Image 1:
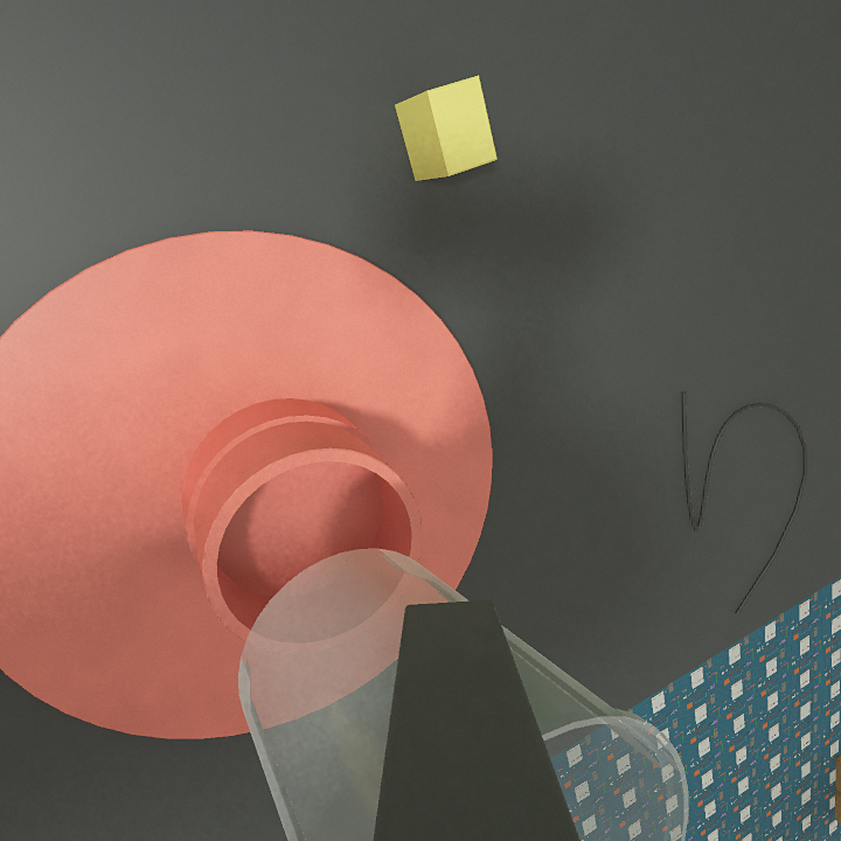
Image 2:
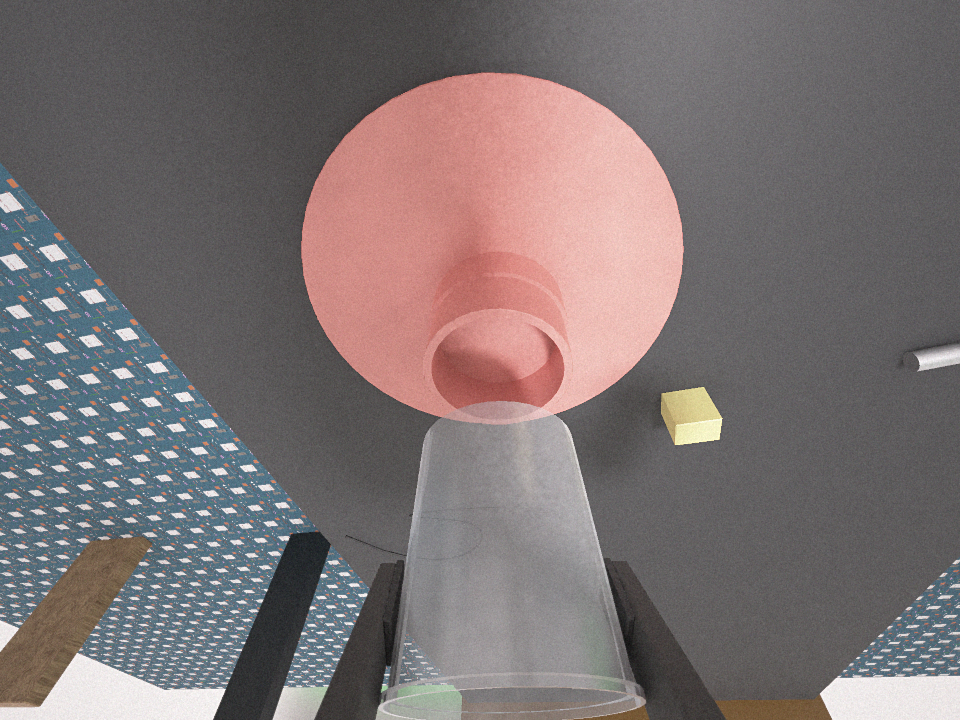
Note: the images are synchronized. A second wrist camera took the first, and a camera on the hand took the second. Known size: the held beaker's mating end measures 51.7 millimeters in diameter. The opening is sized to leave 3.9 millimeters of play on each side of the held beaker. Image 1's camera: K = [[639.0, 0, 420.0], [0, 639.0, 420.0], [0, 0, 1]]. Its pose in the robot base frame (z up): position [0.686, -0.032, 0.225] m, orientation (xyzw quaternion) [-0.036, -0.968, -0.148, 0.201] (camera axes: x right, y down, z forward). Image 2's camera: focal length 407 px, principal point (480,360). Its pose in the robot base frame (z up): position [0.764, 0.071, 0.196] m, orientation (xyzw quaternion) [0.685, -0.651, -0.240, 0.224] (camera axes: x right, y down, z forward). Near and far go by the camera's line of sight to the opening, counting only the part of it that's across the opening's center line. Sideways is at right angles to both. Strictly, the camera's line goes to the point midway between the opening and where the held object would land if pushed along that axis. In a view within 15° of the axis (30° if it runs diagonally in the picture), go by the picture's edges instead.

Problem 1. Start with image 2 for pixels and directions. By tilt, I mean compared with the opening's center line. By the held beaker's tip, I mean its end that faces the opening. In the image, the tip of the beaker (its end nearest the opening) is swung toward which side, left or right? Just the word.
left
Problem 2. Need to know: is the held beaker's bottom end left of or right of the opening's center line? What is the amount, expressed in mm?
0.3 mm right
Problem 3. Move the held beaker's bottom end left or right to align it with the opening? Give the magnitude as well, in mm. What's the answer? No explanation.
0.3 mm left
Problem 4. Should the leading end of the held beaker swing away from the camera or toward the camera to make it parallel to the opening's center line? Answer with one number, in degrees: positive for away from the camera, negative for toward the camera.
5.5
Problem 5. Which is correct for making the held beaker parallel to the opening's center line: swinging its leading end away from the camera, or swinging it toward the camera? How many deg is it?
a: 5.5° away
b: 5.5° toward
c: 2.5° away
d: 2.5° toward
a
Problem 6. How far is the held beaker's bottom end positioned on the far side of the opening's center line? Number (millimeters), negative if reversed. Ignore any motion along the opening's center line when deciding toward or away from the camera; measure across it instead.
-5.4
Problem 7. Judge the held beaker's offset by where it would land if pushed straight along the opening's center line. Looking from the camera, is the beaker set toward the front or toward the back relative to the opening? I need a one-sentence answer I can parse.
It is set toward the front.
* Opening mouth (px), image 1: (320,555)
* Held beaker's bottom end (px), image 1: (350,653)
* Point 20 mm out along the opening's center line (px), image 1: (339,588)
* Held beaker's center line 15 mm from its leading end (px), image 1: (378,690)
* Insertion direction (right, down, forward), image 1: [-0.40, -0.27, 0.88]
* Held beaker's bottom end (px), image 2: (497,449)
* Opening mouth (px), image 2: (497,373)
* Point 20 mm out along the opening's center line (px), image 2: (497,405)
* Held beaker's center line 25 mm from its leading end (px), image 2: (501,519)
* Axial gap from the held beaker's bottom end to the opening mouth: 47.4 mm
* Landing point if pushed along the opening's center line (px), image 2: (498,364)
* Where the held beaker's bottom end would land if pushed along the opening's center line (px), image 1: (302,559)
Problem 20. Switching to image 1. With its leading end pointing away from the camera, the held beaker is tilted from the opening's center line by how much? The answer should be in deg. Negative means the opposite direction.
0.9
